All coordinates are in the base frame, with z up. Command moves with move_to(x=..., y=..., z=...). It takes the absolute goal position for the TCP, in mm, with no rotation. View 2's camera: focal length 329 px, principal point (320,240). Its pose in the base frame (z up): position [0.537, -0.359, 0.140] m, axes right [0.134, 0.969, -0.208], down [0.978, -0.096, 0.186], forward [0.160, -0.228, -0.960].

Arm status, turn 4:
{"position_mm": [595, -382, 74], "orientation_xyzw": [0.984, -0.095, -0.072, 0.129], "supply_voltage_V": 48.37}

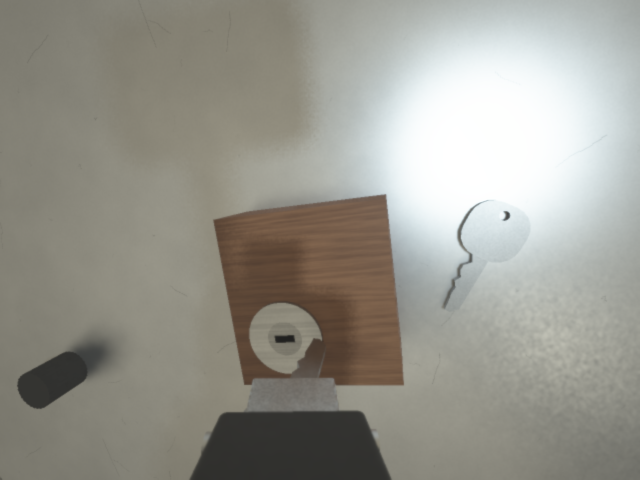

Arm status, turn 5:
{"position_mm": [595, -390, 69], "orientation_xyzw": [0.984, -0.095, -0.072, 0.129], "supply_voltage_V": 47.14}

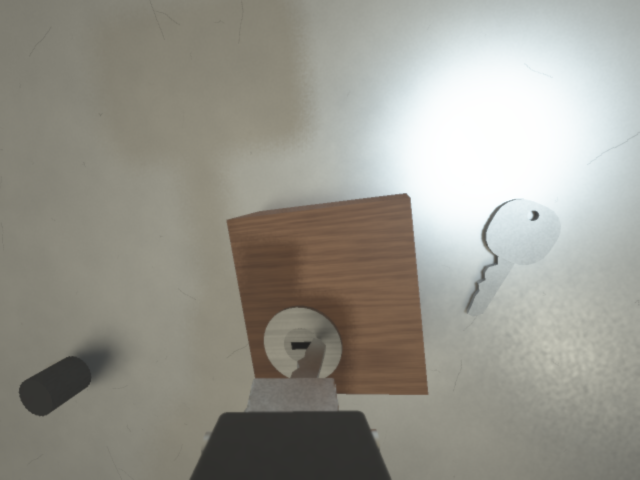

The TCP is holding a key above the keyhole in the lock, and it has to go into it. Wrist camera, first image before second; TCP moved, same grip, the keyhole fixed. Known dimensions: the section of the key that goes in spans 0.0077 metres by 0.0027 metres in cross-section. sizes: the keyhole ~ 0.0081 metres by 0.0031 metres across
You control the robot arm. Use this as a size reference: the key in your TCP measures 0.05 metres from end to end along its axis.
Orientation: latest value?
[0.984, -0.095, -0.072, 0.129]
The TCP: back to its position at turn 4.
move_to(x=595, y=-382, z=74)
